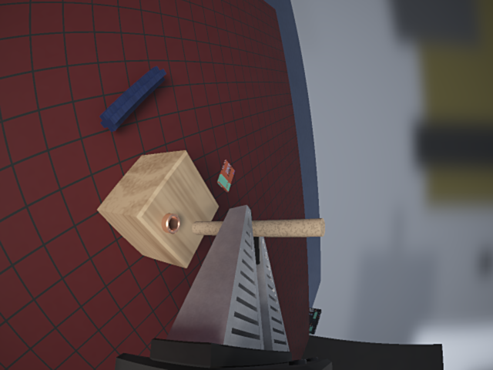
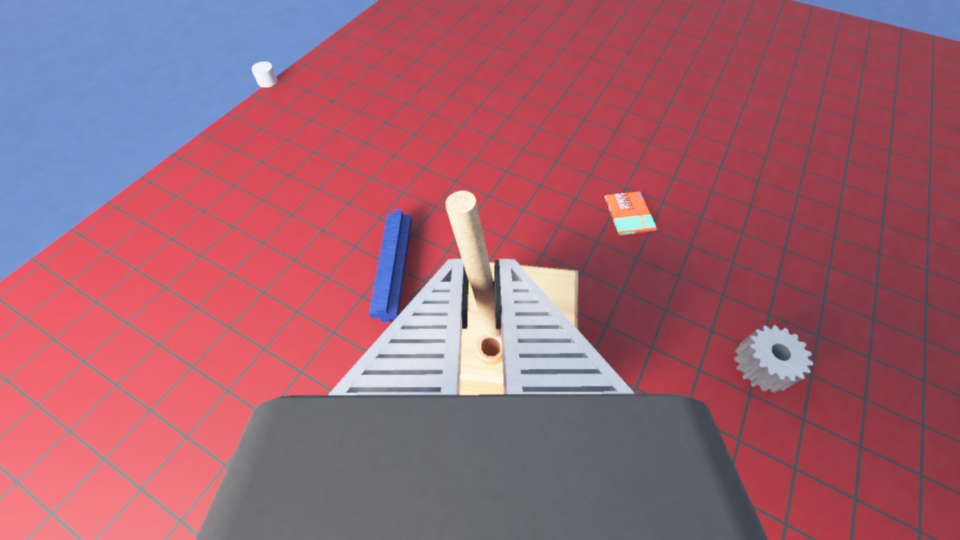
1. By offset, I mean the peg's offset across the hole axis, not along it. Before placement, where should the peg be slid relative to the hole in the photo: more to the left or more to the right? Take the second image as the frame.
It should be slid more to the left.
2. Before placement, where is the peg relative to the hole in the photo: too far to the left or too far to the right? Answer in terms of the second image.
It's too far to the right.
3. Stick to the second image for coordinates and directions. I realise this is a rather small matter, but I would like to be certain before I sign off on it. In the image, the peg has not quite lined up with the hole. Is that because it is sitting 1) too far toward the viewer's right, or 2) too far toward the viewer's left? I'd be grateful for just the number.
1
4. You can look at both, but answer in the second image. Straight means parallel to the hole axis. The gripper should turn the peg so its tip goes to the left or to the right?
So the tip goes to the left.
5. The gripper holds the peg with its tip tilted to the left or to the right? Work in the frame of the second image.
The tip is tilted to the right.
